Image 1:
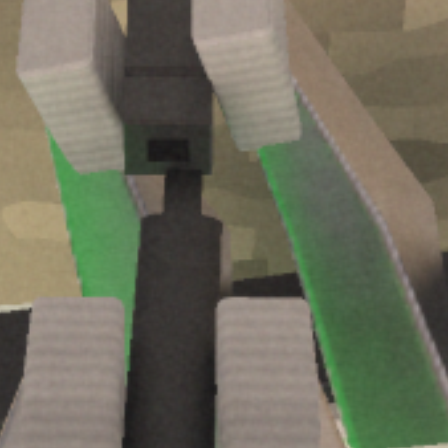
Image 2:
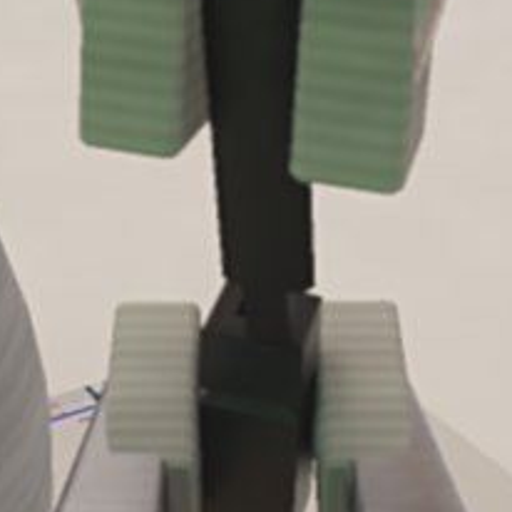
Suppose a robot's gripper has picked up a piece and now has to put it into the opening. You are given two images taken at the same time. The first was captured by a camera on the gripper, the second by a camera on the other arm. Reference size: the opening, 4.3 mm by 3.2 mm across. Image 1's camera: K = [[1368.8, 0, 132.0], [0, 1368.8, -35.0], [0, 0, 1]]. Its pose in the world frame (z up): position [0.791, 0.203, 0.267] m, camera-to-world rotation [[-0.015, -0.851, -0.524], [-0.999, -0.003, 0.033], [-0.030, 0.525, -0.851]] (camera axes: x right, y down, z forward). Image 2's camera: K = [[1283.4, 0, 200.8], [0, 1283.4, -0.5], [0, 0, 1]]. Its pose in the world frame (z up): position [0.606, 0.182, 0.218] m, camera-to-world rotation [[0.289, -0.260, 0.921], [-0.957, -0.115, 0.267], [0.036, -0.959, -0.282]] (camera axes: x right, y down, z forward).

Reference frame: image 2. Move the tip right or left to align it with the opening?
Left
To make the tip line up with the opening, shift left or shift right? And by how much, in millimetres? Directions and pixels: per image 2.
Left, 0.8 mm
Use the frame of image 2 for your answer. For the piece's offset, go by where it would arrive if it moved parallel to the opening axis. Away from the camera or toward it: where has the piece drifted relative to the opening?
Toward it
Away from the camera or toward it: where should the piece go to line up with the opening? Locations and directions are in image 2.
Away from it
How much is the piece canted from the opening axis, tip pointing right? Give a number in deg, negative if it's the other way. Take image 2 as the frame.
4
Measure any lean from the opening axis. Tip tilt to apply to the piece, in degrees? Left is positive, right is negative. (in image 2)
+4°
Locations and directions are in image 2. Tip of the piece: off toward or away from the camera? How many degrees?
Away, 5°
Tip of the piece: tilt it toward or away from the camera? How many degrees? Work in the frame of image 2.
Toward, 5°
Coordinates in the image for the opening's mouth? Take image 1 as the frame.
[168, 150]
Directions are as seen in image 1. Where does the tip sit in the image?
[184, 176]
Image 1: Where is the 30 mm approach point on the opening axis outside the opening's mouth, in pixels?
[168, 410]
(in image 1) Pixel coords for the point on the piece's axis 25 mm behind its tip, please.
[170, 404]
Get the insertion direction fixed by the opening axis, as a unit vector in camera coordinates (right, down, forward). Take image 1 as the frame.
[0.02, -0.61, 0.79]
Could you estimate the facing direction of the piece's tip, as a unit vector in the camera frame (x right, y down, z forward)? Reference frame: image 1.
[0.07, -0.69, 0.72]
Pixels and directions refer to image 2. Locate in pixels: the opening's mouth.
[263, 308]
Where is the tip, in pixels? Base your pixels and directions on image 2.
[271, 331]
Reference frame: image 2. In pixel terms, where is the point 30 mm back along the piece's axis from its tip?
[252, 16]
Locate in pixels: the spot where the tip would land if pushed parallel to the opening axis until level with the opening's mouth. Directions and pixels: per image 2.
[271, 334]
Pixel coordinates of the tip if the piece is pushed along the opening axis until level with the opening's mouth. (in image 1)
[184, 174]
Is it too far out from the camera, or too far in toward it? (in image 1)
Too far out from the camera, 3.4 mm.
